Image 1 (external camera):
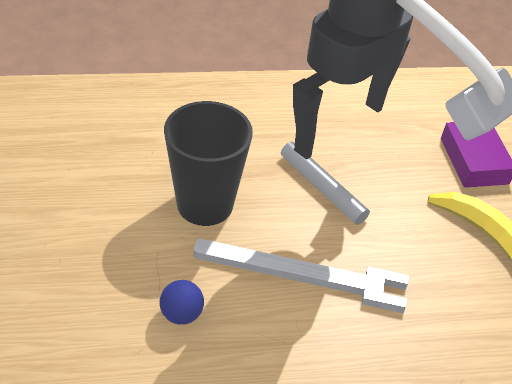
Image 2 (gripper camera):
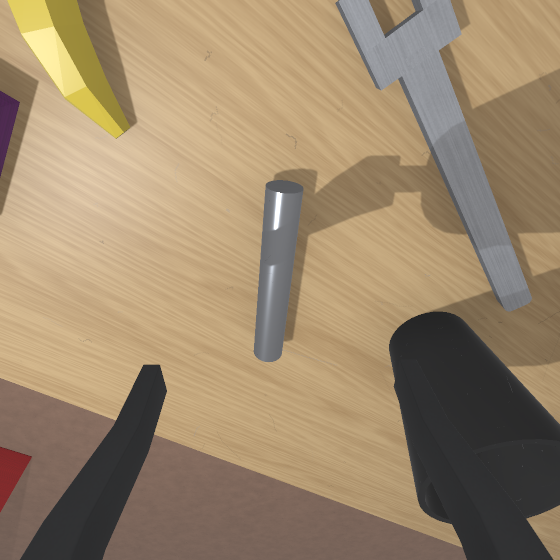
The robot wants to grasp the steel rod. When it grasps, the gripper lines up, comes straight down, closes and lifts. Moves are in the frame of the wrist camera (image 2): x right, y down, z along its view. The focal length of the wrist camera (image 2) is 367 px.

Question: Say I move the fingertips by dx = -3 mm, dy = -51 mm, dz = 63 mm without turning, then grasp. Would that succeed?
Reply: Yes.
